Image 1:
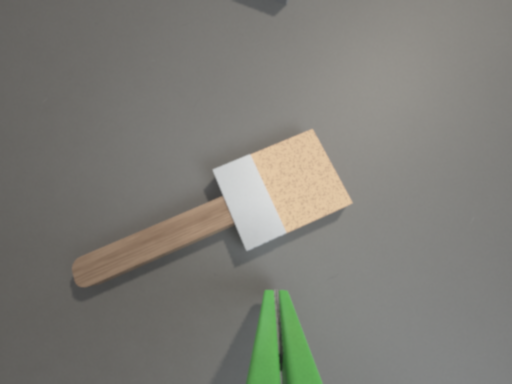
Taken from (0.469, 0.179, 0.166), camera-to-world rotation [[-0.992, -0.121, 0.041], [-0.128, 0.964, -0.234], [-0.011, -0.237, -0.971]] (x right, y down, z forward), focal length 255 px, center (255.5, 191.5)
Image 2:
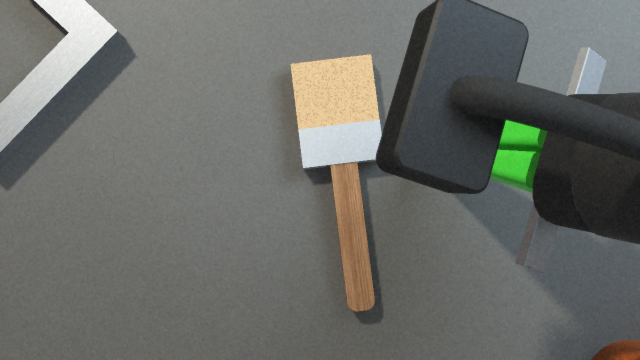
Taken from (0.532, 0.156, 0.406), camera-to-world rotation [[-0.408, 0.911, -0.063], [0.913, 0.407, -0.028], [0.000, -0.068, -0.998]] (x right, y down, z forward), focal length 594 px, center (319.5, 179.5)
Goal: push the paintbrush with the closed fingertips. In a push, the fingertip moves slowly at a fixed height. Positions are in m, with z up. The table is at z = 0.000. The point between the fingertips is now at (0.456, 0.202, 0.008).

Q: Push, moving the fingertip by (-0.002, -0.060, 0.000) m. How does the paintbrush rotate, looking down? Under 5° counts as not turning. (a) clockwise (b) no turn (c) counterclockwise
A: c

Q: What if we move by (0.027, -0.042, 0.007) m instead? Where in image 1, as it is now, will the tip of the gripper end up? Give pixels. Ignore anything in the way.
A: (238, 218)

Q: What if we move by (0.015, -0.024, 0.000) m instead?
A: (254, 251)

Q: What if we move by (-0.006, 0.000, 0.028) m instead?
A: (291, 308)

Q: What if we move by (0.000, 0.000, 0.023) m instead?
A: (278, 304)
